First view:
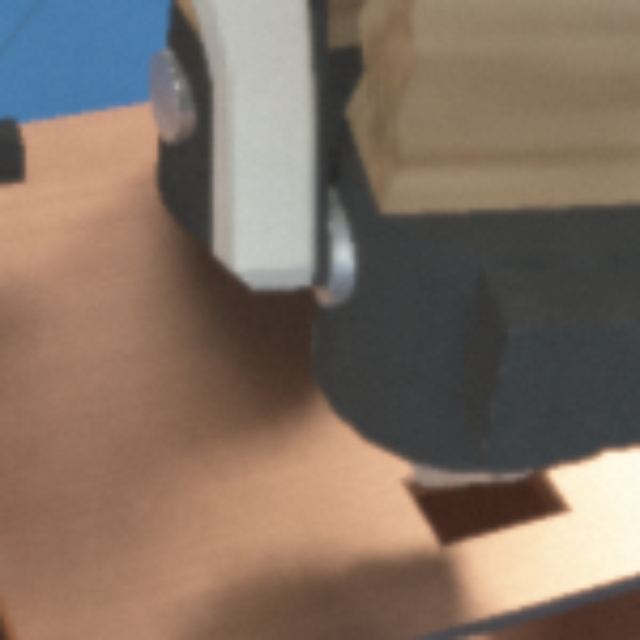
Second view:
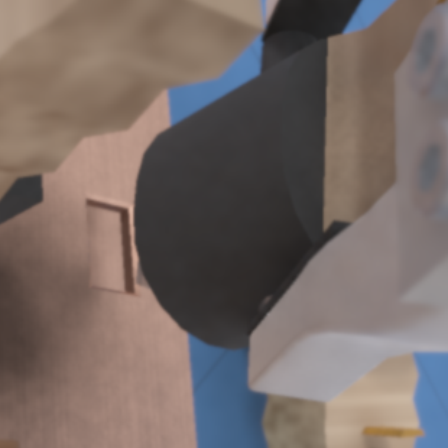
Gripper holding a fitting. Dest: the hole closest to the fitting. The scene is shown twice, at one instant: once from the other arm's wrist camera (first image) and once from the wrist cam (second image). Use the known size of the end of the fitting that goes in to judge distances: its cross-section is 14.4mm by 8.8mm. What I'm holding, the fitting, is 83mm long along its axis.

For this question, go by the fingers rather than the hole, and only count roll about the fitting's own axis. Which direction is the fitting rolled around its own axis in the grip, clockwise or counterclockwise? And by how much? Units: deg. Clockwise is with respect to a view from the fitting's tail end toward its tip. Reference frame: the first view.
0°

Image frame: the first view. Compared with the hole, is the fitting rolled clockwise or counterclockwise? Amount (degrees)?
12° clockwise

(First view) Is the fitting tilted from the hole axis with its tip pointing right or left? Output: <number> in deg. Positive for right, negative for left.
1

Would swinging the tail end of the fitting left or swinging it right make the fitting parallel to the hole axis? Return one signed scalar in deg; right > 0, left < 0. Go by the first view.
1

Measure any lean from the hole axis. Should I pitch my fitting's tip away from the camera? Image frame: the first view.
Yes.

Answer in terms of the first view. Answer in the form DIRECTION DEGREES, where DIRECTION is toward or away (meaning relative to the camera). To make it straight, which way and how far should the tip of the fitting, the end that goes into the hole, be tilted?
away 2

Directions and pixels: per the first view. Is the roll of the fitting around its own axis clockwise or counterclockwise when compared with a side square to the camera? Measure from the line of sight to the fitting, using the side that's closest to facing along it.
Counterclockwise

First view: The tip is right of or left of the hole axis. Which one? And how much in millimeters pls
3.0 mm left

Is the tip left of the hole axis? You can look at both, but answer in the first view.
Yes

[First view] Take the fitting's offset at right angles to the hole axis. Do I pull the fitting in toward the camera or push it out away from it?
Push it out away from the camera, 3.6 mm.

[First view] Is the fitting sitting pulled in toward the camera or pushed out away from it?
Pulled in toward the camera, 3.6 mm.

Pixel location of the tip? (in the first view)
(465, 460)

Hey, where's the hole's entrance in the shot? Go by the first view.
(486, 495)

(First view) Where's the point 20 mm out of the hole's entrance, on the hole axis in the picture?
(518, 360)

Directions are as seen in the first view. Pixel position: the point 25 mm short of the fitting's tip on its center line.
(501, 271)

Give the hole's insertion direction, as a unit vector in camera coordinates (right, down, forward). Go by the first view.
[-0.21, 0.74, 0.64]

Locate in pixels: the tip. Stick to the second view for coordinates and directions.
(155, 258)

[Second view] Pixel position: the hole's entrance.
(113, 244)

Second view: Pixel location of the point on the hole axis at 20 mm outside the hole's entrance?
(204, 204)

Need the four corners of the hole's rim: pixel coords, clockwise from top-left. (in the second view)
(88, 196), (131, 207), (137, 292), (93, 284)

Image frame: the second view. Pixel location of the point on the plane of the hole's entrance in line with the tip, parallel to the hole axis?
(120, 272)

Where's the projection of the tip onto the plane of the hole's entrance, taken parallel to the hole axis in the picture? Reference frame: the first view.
(453, 512)

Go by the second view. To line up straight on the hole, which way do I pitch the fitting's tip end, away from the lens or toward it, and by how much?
Toward the lens, 2°

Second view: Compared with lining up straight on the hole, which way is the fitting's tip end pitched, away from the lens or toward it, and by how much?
Away from the lens, 2°
